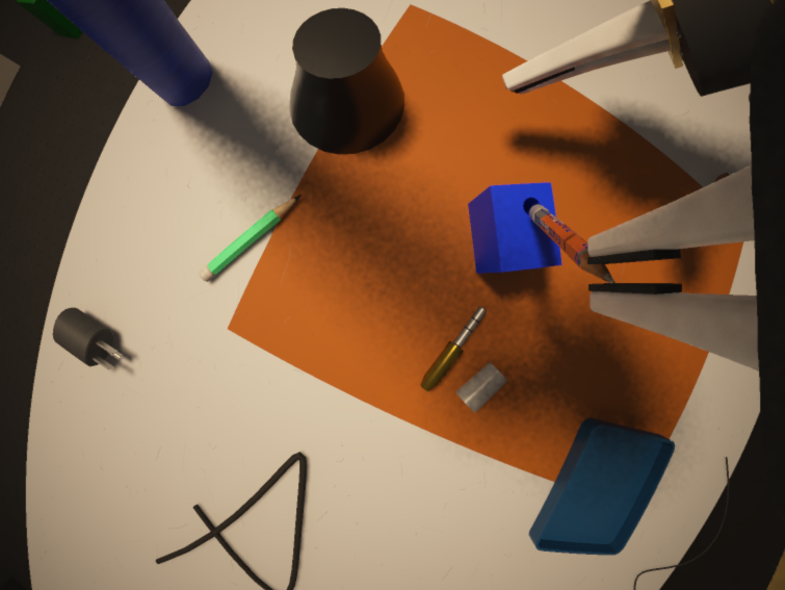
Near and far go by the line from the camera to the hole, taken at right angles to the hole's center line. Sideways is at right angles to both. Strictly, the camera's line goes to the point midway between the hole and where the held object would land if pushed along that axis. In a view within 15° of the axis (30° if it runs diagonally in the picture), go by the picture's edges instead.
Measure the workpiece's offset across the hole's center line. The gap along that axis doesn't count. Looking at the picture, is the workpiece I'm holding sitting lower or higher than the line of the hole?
lower
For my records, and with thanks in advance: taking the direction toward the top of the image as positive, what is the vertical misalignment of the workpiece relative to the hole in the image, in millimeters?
-4 mm
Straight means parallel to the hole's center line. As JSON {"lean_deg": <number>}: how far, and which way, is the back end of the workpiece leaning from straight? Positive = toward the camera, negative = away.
{"lean_deg": 15.1}
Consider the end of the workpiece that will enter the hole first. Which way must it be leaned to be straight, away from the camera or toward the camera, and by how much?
Toward the camera, 15.1°
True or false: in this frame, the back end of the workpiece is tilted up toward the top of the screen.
False
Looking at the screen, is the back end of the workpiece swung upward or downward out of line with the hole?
downward
